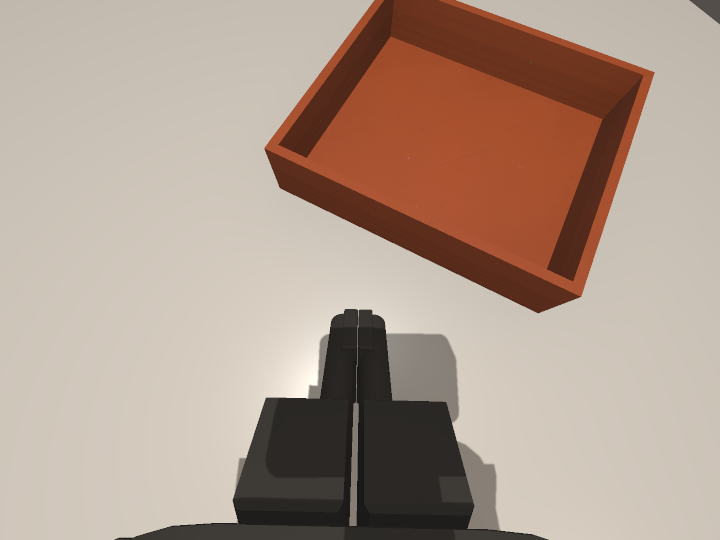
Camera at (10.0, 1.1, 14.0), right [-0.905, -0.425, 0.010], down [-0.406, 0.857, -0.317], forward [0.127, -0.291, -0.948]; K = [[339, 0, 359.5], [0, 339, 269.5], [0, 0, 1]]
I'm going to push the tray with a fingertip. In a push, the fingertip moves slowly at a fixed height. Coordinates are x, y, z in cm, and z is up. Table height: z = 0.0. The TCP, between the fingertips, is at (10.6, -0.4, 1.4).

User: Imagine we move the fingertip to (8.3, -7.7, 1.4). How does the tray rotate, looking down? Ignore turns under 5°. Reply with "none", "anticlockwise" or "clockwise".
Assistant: anticlockwise

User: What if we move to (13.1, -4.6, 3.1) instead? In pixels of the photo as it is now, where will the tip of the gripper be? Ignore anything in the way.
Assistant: (346, 195)
